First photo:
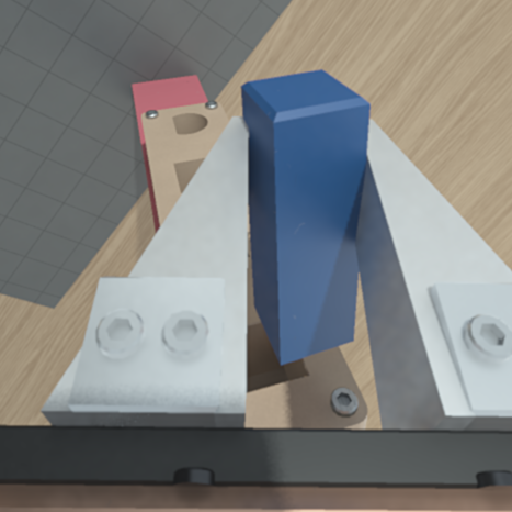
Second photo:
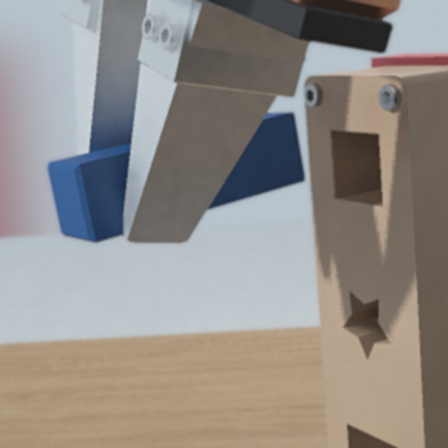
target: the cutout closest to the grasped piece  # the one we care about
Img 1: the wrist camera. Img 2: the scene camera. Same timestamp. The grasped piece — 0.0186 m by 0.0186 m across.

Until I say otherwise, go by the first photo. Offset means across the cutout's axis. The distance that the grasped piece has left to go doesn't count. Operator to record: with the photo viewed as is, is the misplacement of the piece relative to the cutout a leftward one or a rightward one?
Rightward
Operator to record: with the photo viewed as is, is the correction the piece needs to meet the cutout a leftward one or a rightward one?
Leftward
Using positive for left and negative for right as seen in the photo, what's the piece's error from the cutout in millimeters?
-10.4 mm
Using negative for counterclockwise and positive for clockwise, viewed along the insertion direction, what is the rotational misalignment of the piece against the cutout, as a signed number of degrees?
-3°
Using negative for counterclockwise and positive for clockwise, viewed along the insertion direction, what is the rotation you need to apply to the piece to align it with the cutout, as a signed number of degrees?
+3°
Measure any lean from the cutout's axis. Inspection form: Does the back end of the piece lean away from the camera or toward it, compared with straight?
The back end leans 4° away from the camera.
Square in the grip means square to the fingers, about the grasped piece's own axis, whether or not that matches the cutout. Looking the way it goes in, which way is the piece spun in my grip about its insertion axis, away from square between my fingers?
Counterclockwise
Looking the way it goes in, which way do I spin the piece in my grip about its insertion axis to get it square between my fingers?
Clockwise
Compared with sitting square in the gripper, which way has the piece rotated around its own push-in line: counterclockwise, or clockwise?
It has rotated counterclockwise, by 18 degrees.
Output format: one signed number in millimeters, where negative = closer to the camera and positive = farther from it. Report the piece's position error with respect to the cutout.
-5.3
